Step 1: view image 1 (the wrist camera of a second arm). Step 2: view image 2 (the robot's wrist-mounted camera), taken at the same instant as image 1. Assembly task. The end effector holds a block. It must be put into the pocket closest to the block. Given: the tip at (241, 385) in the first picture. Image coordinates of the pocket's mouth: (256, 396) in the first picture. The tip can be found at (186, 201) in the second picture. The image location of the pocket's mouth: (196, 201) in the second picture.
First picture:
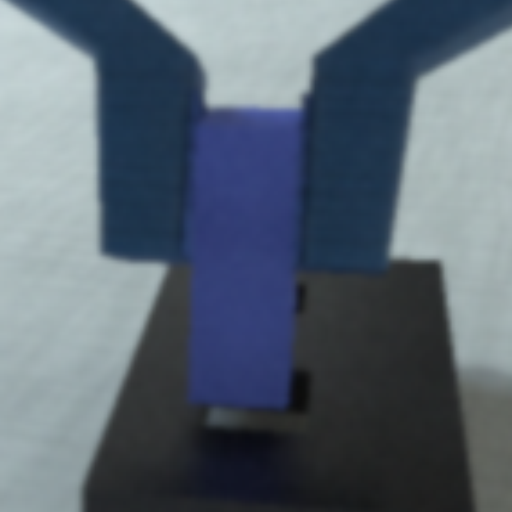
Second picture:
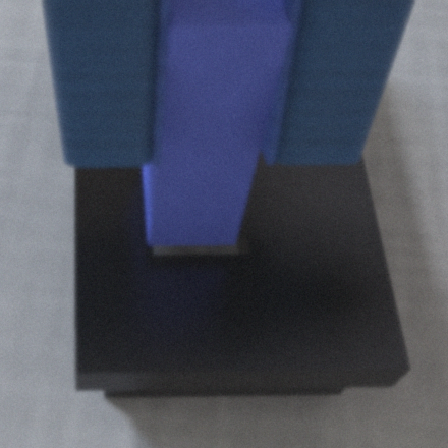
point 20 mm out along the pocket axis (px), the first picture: (262, 229)
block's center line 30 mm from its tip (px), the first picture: (252, 117)
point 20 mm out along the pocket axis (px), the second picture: (221, 89)
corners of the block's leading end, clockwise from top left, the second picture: (142, 160), (221, 160), (234, 246), (148, 247)
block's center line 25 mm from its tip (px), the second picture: (214, 27)
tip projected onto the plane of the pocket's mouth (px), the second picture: (184, 210)
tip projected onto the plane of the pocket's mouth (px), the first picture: (241, 400)
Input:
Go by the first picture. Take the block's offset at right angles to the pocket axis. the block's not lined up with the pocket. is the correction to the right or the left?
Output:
to the right
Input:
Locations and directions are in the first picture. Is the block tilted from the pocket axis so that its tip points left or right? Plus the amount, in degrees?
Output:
0 degrees
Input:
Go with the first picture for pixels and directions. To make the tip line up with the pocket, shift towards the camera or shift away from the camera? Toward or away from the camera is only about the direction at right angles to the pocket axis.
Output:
away
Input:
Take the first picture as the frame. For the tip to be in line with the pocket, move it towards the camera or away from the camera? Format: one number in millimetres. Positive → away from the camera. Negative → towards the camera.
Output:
1.2
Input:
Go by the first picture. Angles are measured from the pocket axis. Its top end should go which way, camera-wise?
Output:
Toward the camera.
